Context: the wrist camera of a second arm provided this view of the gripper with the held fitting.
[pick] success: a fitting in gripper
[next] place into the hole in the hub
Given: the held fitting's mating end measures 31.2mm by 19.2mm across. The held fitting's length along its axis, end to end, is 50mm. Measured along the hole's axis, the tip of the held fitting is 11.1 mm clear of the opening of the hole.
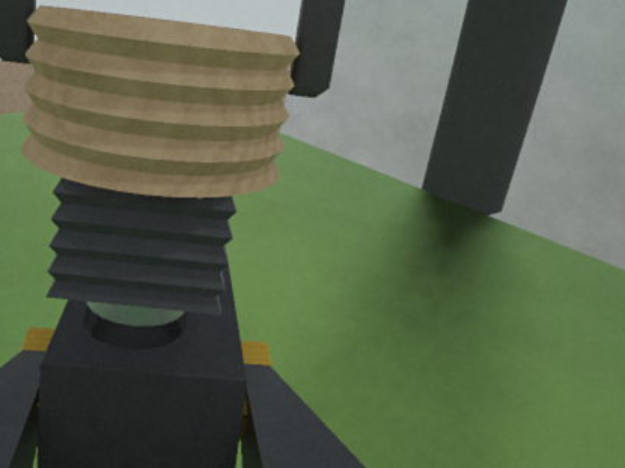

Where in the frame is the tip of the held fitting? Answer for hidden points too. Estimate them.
[138, 287]
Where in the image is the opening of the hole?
[137, 308]
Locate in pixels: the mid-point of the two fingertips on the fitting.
[160, 78]
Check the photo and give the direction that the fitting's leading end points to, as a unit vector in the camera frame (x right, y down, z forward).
[-0.12, 0.96, 0.26]
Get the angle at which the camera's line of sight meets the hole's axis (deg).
63
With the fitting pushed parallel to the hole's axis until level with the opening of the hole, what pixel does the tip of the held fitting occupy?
[134, 339]
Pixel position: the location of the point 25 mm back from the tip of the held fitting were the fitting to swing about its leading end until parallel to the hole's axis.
[147, 162]
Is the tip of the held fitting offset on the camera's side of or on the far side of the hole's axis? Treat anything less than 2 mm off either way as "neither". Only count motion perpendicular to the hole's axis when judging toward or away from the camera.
camera's side
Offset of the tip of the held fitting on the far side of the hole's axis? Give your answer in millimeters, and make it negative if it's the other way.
-13
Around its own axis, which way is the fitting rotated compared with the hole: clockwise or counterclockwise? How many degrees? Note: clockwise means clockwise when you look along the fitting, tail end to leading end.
1° counterclockwise
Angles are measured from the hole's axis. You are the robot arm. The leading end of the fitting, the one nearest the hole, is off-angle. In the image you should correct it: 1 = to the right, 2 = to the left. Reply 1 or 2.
1
